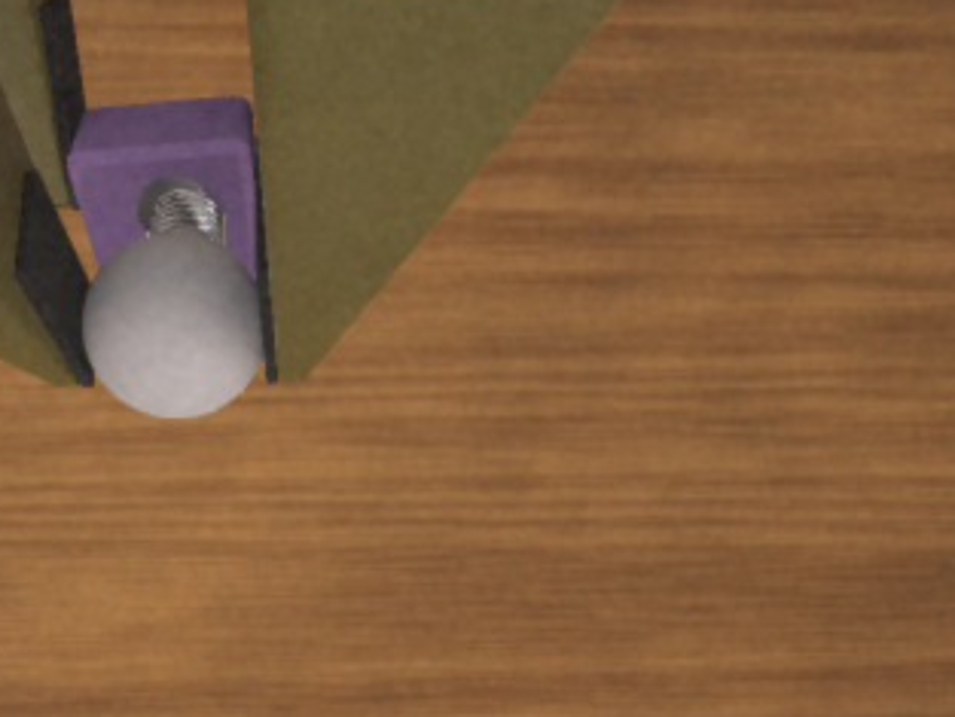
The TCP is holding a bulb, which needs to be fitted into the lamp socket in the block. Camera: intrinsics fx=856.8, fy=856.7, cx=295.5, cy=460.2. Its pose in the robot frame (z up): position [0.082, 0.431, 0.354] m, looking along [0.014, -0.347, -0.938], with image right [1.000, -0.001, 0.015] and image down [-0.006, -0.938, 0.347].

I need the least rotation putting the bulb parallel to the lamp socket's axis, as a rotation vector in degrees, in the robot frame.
[0, 0, 0]
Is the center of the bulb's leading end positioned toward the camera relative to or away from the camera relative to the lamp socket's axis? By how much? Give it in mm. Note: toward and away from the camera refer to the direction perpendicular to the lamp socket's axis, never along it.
toward, 0.7 mm
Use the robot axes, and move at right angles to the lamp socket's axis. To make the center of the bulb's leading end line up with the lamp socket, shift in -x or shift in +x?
-x
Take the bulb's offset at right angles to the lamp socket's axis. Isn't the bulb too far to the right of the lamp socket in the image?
Yes
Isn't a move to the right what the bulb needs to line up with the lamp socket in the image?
No
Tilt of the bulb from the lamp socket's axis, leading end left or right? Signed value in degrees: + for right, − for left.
0.0
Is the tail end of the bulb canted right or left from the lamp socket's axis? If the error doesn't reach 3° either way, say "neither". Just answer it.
neither
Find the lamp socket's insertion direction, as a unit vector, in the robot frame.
[0.00, 0.46, -0.89]
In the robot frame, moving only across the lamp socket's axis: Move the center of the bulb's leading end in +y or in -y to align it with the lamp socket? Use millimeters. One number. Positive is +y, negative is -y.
-0.2
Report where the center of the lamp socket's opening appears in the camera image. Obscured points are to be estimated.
(176, 212)
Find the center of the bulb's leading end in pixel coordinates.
(189, 219)
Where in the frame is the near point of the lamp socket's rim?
(181, 176)
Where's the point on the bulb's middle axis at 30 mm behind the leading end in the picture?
(174, 341)
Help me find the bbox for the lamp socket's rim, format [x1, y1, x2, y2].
[137, 176, 216, 246]
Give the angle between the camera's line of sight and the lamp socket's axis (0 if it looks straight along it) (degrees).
32.4°
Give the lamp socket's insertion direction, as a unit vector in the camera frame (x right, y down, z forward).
[-0.01, -0.74, 0.67]
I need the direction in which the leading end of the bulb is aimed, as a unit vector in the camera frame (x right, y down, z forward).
[-0.01, -0.74, 0.67]
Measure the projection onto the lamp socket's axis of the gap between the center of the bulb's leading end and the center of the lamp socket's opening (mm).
2.5 mm
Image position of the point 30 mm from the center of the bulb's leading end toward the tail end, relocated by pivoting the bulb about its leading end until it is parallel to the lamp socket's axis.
(174, 341)
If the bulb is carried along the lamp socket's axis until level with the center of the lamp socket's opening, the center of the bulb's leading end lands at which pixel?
(190, 210)
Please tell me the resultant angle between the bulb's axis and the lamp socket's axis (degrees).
0.0°
